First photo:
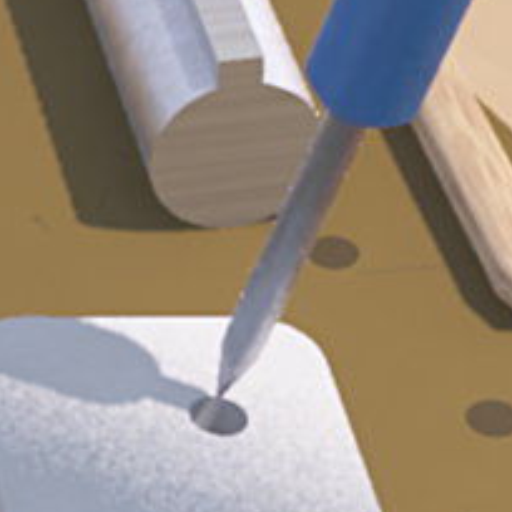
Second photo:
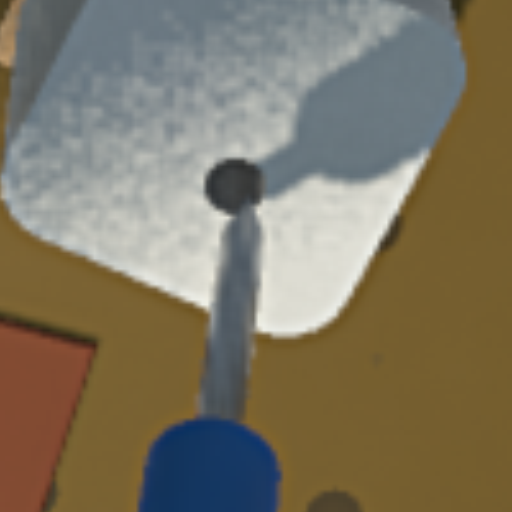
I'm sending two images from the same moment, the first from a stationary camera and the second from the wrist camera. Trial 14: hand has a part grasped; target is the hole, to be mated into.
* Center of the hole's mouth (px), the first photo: (218,416)
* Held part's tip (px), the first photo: (218,395)
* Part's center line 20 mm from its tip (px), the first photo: (307,205)
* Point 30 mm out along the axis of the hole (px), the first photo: (288,111)
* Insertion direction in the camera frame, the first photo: [-0.16, 0.80, 0.58]
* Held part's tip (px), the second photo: (248,199)
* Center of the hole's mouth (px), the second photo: (235,186)
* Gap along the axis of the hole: 1.2 mm
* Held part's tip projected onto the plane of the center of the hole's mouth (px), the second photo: (247,192)
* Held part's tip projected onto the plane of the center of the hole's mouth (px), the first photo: (216,407)
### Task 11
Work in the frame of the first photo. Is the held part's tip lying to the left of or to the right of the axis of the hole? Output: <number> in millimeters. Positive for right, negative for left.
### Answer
-0.4
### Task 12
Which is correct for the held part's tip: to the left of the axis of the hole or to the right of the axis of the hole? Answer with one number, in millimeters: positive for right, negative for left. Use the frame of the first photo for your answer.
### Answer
-0.4
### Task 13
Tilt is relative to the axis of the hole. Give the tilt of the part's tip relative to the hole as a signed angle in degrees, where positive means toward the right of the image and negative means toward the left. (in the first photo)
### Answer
-10°
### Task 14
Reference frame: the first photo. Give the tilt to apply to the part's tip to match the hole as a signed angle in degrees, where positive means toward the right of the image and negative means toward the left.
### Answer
+10°
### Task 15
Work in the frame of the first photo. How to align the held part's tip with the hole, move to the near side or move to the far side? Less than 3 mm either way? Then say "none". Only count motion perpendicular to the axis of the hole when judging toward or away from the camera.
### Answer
none
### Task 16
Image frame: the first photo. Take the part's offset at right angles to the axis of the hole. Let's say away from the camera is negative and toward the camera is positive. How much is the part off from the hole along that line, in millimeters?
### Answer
-1.0 mm
